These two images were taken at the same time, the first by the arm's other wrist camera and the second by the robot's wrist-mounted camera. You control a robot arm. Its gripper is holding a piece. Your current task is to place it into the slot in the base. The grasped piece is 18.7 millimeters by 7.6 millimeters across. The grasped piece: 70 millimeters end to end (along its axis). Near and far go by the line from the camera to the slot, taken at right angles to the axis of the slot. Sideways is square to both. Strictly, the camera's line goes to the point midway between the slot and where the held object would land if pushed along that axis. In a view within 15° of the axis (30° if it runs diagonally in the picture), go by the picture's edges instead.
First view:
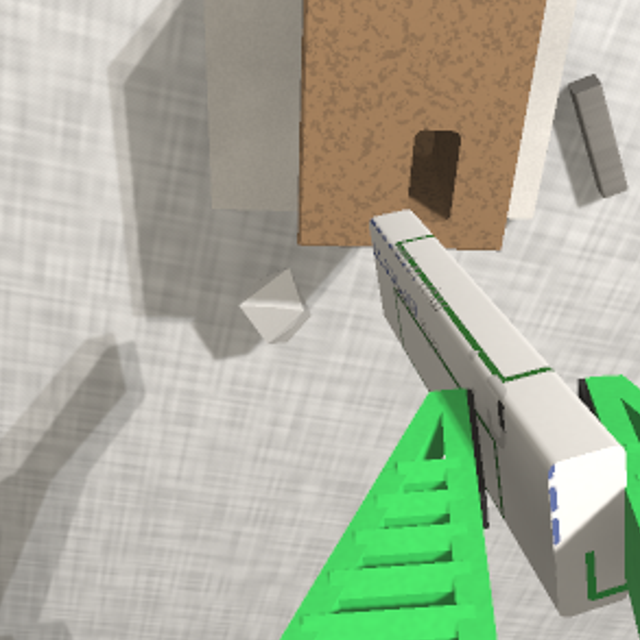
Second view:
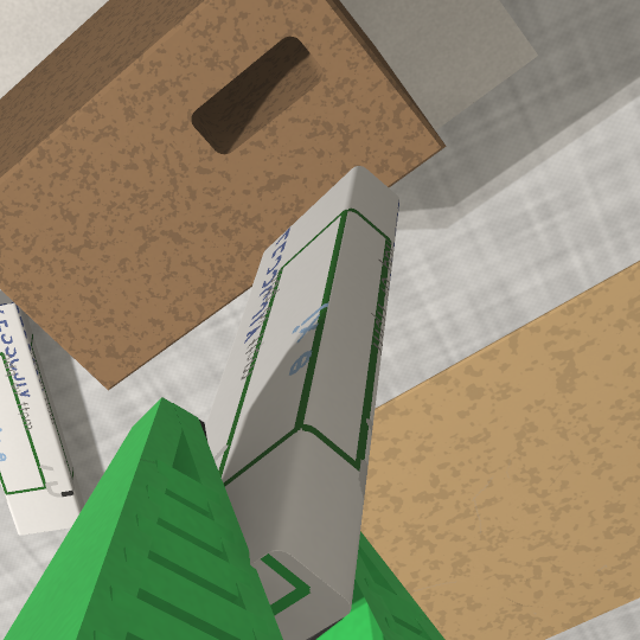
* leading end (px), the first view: (398, 265)
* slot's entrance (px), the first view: (432, 177)
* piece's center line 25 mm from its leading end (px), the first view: (444, 329)
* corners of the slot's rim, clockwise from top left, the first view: (415, 129), (462, 131), (449, 222), (405, 221)
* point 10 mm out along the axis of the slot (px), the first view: (439, 202)
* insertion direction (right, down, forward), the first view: [-0.08, -0.56, 0.82]
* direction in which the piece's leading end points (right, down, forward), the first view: [-0.25, -0.37, 0.89]
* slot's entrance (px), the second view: (256, 97)
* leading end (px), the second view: (329, 229)
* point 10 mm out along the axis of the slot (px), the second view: (263, 119)
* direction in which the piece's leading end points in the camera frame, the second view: [0.30, -0.51, 0.81]
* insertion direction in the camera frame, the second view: [0.04, -0.51, 0.86]
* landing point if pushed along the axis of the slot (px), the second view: (295, 140)
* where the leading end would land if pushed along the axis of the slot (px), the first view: (384, 176)
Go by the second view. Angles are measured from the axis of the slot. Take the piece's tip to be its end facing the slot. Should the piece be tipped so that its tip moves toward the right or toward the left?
Its tip should move toward the left.
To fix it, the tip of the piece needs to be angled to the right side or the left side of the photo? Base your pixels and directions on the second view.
It needs to be angled to the left side.
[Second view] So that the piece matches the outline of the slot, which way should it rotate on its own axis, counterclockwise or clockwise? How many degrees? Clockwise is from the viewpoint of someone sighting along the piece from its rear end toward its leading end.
11 degrees clockwise
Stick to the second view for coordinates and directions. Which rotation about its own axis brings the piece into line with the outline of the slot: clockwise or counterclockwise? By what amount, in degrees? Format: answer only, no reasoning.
11 degrees clockwise
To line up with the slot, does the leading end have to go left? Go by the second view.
yes
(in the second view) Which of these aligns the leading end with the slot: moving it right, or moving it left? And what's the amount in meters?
0.003 m left
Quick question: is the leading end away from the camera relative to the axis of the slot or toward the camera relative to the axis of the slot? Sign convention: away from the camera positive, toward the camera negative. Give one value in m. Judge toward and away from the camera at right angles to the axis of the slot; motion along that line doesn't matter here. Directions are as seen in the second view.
0.009
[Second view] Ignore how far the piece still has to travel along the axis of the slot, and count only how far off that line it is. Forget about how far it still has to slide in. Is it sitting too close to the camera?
No
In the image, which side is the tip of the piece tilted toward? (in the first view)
Left
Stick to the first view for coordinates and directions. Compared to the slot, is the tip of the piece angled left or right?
Left.
